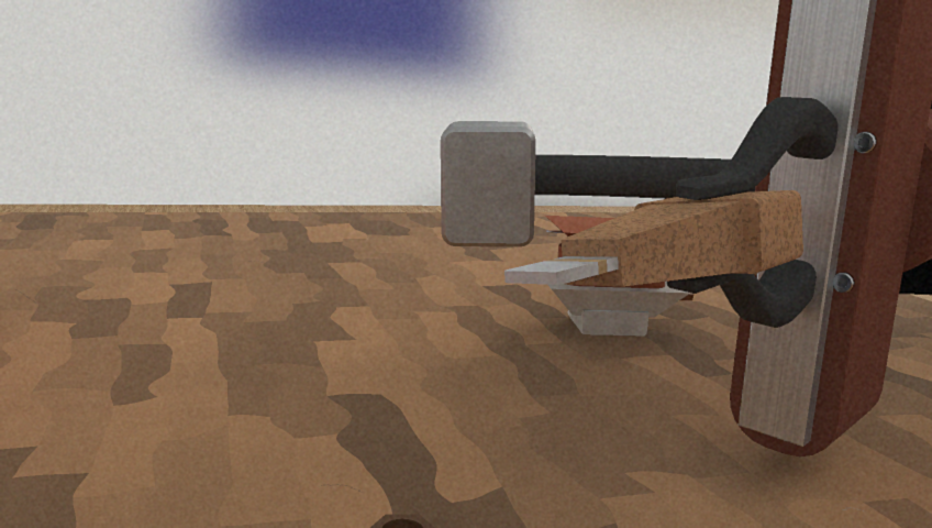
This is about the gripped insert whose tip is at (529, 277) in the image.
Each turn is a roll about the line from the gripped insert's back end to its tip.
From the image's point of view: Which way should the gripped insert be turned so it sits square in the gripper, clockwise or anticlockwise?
clockwise
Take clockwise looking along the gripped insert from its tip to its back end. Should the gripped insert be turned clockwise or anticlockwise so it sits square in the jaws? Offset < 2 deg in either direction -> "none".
clockwise
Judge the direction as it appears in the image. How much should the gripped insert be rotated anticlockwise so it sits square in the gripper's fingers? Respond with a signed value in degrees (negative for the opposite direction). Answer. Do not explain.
-10
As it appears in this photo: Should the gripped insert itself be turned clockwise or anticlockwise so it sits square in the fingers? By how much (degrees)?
10 deg clockwise
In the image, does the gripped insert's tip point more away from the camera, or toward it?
toward
